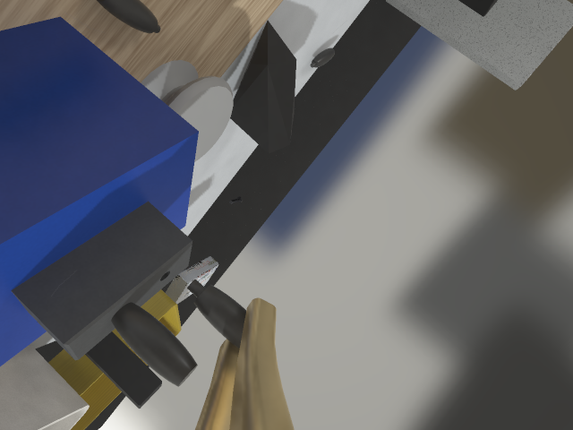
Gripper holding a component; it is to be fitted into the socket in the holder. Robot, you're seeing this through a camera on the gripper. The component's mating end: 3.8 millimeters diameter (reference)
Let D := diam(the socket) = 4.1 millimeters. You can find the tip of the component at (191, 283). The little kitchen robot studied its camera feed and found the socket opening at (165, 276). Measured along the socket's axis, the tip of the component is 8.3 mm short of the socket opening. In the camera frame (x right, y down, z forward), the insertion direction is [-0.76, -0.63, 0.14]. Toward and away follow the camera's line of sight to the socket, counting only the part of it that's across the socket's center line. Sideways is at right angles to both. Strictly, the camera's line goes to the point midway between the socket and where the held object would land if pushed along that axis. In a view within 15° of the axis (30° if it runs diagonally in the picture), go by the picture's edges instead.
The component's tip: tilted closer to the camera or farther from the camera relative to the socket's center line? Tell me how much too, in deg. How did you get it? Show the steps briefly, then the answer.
If it were straight, the component would be seen about 77° from end-on
It's seen about 84° from end-on
Its tail end leans 84 - 77 = 7° farther from the camera, so its tip points closer to the camera
Answer: closer, 7 degrees
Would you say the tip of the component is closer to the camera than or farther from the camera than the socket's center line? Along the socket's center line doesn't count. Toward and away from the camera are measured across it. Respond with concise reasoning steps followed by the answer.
Tip at (191, 283), socket at (165, 276)
Gap along the axis ≈ 8.3 mm
Pushed straight in, it lands at (172, 266)
Its miss has a component of 2.2 px closer to the camera
Scale that way ≈ 0.92 px/mm
Offset = 2.2 / 0.92 = 2.4 mm
Answer: closer
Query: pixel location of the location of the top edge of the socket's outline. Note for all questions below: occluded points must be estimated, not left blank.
(170, 271)
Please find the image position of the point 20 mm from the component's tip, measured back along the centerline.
(239, 326)
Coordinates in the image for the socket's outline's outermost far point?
(166, 277)
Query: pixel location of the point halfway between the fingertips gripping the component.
(248, 326)
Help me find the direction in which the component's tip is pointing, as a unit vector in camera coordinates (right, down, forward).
[-0.75, -0.66, 0.02]
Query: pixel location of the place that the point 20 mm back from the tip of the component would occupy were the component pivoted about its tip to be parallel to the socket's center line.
(238, 327)
